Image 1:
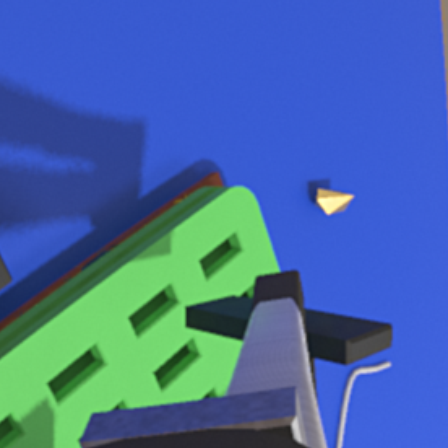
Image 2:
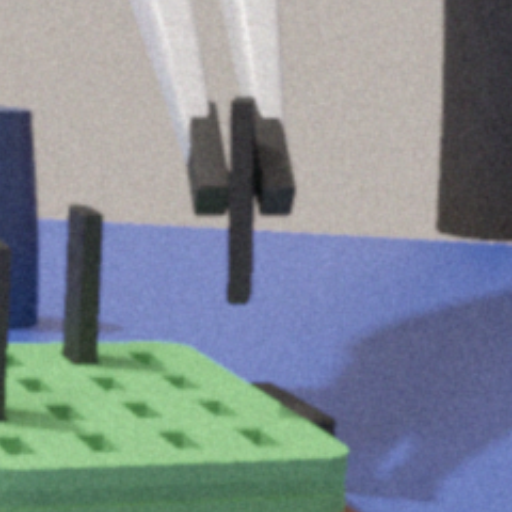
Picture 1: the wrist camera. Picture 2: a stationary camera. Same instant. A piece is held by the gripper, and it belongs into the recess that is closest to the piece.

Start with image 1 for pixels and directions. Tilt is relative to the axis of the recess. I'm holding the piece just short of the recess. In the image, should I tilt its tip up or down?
Down
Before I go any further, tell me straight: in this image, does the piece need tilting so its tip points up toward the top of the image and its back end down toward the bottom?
No
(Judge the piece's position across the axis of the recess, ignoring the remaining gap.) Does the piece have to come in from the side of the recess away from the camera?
No
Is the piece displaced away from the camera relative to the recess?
No
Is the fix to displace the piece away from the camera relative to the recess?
Yes
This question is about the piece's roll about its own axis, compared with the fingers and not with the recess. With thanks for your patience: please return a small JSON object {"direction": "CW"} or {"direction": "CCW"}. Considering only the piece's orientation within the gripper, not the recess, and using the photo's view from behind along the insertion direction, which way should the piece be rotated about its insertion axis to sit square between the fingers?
{"direction": "CCW"}
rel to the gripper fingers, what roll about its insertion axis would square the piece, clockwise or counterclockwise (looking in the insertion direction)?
counterclockwise
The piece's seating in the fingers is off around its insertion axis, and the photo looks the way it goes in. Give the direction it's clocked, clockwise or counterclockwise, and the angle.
clockwise, 14.3°
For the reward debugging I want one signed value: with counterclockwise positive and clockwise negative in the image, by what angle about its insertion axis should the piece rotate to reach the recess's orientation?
22.7°
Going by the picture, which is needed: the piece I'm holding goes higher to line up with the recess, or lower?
lower
